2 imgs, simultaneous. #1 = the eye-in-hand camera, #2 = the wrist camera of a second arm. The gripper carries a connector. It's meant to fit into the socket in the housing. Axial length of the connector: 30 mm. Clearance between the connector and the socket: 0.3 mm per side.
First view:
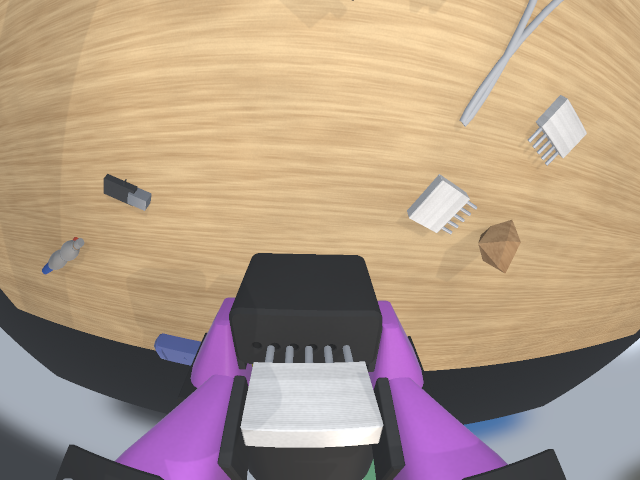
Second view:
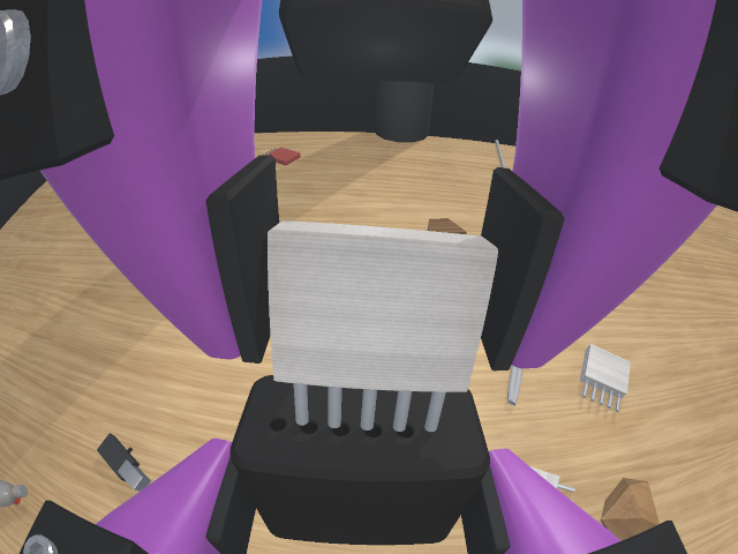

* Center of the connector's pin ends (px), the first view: (308, 348)
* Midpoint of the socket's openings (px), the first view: (293, 347)
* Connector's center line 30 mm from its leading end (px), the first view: (312, 438)
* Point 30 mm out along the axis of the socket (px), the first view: (287, 446)
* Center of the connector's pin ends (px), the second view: (366, 426)
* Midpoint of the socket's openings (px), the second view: (340, 428)
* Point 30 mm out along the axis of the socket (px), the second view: (337, 250)
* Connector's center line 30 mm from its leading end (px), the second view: (384, 235)
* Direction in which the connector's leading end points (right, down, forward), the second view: [-0.08, 0.94, 0.32]
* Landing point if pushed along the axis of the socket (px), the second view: (366, 428)
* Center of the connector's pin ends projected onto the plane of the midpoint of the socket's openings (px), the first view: (308, 347)

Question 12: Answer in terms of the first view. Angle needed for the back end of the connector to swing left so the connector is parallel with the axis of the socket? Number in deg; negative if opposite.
1

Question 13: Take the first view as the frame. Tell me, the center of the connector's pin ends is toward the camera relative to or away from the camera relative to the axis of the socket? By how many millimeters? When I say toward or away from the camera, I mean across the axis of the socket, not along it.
0 mm

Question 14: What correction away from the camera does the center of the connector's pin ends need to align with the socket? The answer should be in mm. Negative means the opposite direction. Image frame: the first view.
0

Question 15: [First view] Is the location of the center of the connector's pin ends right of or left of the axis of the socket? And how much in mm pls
Right, 4 mm

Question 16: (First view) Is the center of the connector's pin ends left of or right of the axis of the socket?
Right

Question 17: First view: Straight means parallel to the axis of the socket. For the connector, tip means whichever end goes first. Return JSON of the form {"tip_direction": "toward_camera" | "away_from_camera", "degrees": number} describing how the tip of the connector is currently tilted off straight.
{"tip_direction": "away_from_camera", "degrees": 8}

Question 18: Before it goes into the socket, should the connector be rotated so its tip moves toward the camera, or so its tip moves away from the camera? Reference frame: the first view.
It should be rotated so its tip moves toward the camera.

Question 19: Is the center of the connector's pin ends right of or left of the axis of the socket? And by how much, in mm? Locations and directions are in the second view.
Right, 4 mm

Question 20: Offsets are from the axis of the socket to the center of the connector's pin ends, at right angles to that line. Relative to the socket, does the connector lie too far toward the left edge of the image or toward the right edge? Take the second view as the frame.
It lies too far toward the right edge.
